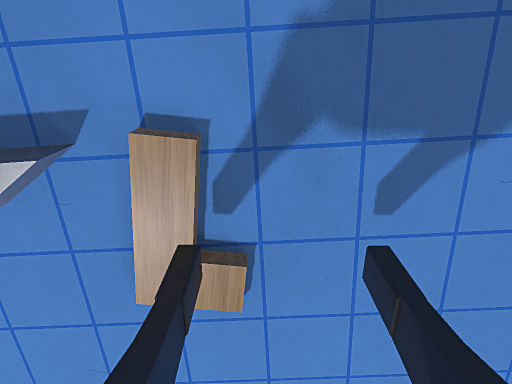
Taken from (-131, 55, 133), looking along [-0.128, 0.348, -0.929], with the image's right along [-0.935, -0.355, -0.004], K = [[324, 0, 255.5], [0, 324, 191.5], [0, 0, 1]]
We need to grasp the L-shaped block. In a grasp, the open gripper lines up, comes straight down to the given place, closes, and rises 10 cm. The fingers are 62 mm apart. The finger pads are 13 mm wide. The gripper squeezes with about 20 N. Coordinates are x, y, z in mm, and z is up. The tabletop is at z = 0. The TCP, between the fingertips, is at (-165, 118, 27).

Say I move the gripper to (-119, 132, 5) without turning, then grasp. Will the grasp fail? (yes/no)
no

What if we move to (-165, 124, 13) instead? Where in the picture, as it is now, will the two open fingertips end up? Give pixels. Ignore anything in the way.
(202, 254) and (346, 255)

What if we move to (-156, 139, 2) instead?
(178, 262) and (309, 263)

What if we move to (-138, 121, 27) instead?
(130, 246) and (295, 247)

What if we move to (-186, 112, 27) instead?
(260, 266) and (421, 267)
